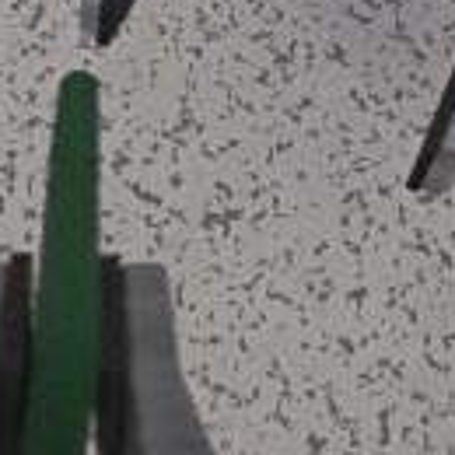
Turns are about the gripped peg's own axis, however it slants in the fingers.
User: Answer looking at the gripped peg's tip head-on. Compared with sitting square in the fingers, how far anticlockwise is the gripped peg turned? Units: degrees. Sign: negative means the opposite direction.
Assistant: 7

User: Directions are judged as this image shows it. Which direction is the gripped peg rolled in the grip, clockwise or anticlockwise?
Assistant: clockwise

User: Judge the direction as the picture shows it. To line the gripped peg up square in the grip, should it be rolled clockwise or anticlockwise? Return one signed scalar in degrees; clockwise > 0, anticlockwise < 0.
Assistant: -7

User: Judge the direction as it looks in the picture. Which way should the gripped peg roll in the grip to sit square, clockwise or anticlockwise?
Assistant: anticlockwise
